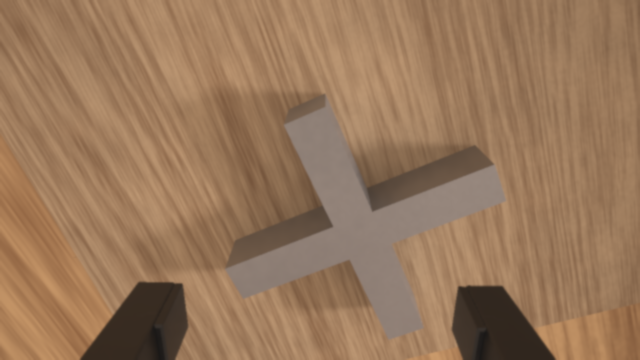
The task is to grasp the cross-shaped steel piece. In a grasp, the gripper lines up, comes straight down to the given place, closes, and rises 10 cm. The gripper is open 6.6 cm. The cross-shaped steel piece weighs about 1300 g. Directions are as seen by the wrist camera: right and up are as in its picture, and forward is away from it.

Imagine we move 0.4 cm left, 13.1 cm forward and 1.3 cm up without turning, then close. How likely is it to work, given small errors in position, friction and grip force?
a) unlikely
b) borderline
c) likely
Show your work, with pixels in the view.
Open fingertips: (251, 212) and (374, 214)
Their height above the table: 1.5 cm
Way in: a finger hits the cross-shaped steel piece at (378, 216).
Answer: a
